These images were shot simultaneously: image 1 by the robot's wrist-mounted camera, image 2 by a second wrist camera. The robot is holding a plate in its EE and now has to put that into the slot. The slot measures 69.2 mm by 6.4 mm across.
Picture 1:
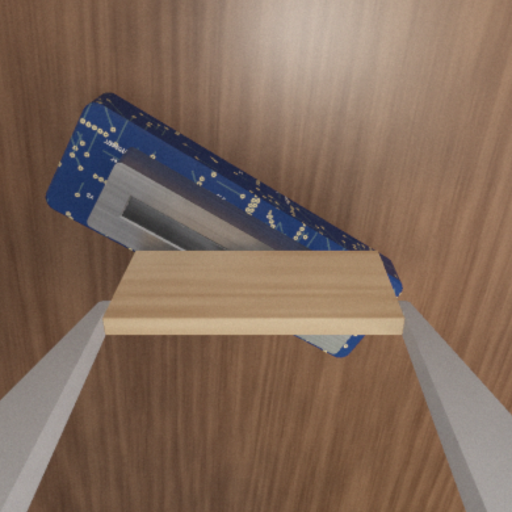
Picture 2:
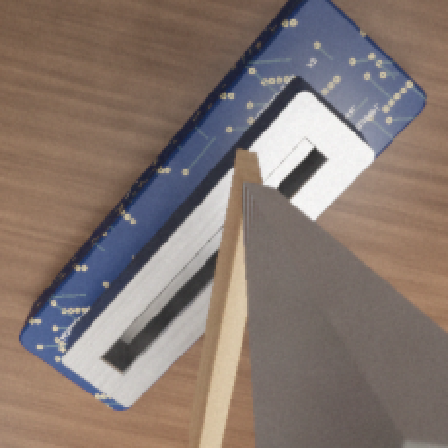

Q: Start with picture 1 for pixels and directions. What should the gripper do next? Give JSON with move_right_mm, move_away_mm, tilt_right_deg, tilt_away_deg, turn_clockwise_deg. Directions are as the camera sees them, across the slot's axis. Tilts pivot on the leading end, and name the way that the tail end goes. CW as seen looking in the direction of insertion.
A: {"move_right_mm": -5.5, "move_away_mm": 4.6, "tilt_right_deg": 0, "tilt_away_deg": 0, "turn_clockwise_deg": 32}
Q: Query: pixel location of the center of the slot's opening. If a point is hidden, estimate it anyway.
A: (236,267)
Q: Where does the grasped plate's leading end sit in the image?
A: (256,257)
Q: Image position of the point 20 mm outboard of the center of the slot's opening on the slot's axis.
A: (233,302)
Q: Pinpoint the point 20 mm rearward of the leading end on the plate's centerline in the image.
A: (255,292)
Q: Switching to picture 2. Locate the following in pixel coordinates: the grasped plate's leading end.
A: (220,295)
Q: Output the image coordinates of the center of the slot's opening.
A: (206,265)
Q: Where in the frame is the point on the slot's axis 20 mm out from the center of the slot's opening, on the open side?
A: (205,306)
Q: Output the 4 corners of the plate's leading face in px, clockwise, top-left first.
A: (236,148), (257,151), (207,419), (189,417)
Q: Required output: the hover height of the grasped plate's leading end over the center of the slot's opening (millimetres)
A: 2
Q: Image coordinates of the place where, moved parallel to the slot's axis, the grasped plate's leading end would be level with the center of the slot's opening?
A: (220,291)
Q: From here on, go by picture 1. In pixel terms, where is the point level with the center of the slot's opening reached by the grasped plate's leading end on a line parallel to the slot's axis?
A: (256,254)
